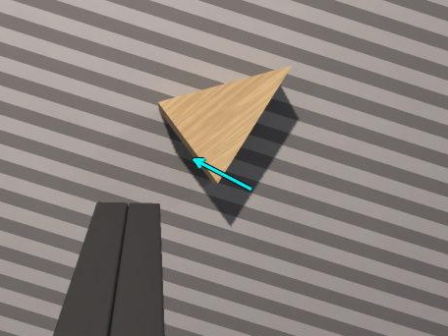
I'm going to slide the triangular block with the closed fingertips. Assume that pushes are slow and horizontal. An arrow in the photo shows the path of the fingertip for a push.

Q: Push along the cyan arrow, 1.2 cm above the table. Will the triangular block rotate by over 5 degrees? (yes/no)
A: yes
